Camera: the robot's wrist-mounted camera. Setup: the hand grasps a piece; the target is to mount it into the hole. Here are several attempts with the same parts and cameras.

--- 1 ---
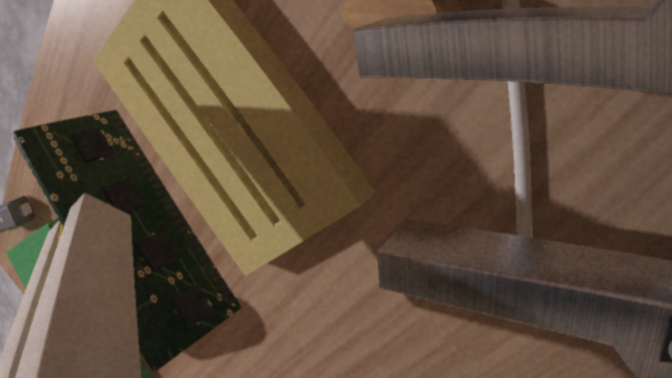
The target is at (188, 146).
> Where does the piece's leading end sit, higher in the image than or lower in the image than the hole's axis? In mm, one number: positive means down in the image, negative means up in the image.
12

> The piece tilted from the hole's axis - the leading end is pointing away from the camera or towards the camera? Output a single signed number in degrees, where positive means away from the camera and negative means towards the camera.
7.5

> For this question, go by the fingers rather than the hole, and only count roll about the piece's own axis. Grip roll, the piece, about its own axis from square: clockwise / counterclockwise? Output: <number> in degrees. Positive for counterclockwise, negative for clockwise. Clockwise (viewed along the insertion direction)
0.0

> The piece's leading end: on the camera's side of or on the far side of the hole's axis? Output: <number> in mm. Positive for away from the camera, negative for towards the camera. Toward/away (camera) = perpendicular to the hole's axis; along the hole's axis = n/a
-1

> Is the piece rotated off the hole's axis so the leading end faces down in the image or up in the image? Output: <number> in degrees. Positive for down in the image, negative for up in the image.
5.7

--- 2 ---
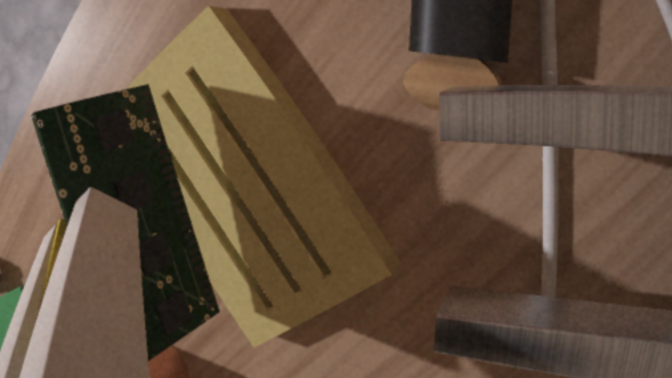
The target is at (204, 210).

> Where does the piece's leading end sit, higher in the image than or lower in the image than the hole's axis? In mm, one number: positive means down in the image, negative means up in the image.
-4

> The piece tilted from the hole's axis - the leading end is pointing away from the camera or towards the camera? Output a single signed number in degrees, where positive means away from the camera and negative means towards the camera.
-10.6

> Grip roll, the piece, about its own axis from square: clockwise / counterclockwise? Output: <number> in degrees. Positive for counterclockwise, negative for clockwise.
-21.7

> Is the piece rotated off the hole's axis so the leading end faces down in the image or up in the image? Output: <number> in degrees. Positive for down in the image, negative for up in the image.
-0.8

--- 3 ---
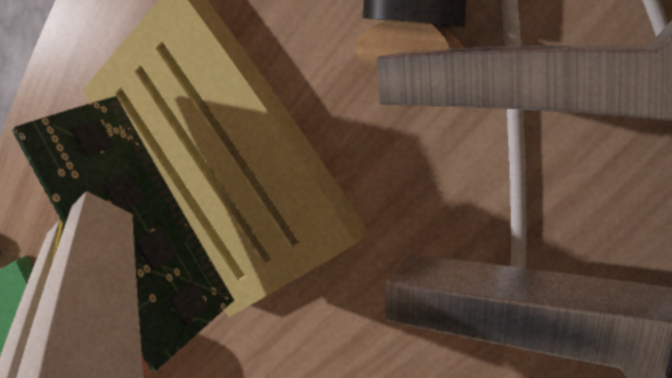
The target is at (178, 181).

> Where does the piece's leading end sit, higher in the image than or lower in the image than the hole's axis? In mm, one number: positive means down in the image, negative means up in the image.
3

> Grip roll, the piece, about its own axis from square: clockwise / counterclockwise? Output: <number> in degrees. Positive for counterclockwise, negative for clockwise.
-6.9

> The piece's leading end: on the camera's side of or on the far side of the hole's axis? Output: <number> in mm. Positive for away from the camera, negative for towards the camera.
-3

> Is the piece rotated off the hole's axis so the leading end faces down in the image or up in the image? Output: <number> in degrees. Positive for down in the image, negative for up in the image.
-3.4

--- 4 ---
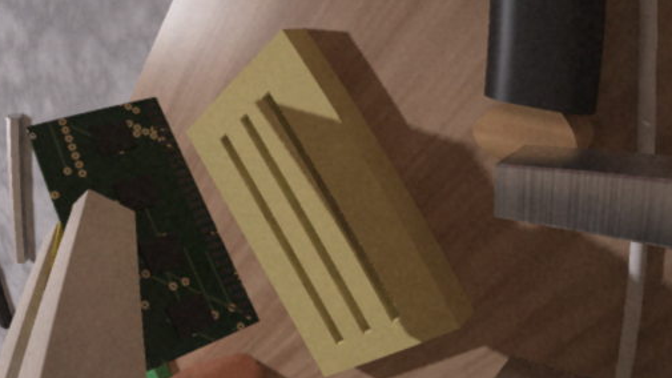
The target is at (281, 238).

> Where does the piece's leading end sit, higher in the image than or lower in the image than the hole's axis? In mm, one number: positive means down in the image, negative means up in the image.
-14

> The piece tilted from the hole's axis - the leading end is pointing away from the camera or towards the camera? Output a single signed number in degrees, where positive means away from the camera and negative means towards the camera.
-12.2

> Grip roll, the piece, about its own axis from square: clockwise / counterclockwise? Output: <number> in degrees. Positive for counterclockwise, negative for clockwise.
-2.1

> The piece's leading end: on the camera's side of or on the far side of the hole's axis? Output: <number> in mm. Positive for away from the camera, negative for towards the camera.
1

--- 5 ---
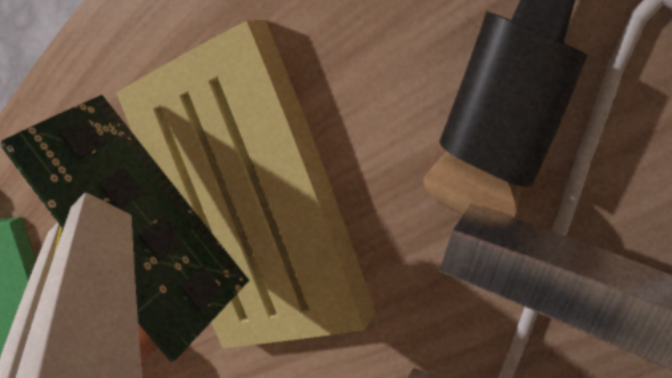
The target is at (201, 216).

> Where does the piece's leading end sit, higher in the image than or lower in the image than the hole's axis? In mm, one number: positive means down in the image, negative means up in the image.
-9

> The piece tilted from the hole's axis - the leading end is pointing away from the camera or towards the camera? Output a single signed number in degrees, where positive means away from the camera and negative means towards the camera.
-2.6

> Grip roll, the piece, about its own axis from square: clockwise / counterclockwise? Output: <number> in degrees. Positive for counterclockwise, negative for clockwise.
0.4

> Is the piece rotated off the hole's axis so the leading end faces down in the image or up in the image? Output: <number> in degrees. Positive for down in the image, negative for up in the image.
-7.0

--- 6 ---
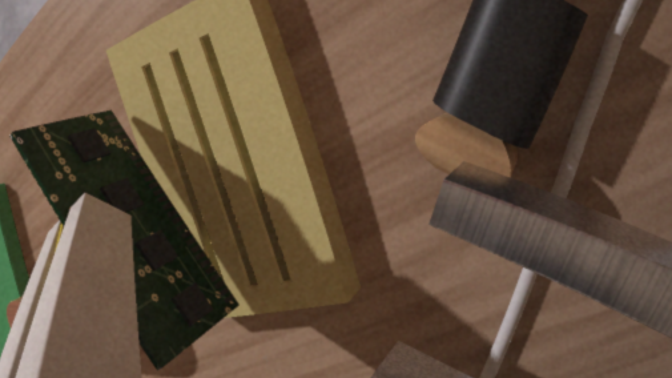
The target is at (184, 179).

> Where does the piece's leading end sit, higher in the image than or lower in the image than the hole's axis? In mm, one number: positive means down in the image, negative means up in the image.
5

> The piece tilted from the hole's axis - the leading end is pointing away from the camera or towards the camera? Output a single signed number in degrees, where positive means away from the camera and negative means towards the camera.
2.3

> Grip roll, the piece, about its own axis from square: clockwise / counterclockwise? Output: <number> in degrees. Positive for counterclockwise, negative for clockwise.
0.0

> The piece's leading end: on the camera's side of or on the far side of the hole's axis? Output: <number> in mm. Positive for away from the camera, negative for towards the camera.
4
